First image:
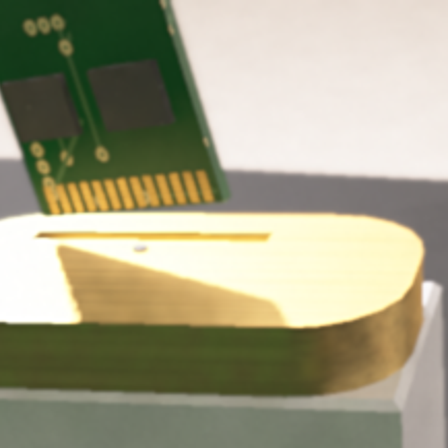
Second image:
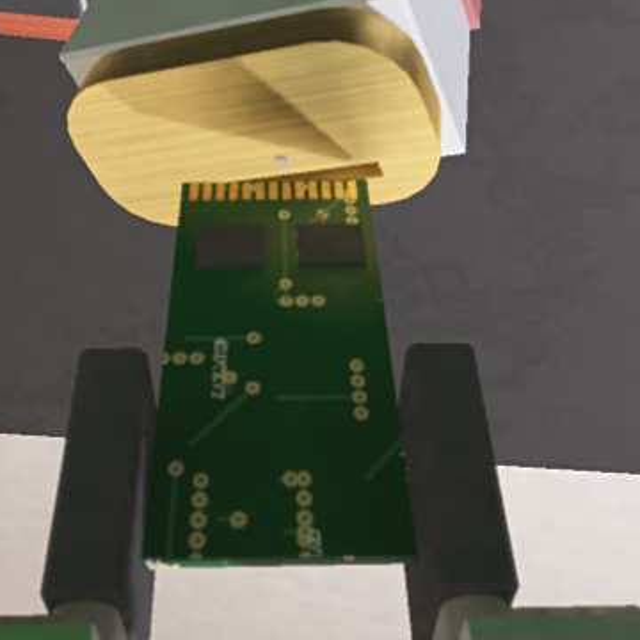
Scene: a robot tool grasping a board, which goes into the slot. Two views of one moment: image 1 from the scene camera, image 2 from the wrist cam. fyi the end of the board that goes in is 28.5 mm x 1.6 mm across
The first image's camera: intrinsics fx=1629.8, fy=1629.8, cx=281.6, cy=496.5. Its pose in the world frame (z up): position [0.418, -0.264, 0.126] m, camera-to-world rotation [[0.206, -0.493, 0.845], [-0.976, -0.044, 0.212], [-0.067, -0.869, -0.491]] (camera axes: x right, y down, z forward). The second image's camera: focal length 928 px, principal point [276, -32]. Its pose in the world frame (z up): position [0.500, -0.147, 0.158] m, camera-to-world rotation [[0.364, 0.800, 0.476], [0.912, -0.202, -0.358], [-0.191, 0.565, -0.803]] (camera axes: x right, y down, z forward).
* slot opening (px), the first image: [150, 236]
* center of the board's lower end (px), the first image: [134, 208]
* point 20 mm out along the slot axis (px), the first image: [132, 73]
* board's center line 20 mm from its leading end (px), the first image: [78, 43]
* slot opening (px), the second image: [292, 180]
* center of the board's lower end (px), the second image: [274, 184]
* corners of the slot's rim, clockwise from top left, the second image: [207, 185], [377, 163], [382, 175], [214, 197]
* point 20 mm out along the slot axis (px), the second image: [268, 284]
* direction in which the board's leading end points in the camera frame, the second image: [-0.01, -0.51, 0.86]
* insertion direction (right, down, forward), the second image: [0.19, -0.56, 0.80]
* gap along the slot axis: 5 mm
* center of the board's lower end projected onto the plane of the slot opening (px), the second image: [281, 158]
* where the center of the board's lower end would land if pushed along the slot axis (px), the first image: [139, 251]

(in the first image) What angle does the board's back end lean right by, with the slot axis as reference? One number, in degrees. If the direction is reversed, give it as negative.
-12

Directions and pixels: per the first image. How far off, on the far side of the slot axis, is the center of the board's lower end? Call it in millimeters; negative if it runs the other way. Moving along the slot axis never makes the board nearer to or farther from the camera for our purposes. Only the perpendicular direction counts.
-5

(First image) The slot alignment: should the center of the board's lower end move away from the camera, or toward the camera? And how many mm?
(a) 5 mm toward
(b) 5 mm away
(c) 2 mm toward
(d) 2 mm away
b

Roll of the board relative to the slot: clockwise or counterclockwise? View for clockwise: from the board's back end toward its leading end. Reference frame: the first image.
clockwise

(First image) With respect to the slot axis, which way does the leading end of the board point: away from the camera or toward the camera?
toward

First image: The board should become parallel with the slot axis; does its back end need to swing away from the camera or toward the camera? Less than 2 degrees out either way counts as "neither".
toward

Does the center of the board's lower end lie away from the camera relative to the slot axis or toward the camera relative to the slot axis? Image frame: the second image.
toward

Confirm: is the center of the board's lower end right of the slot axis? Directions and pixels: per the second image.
no
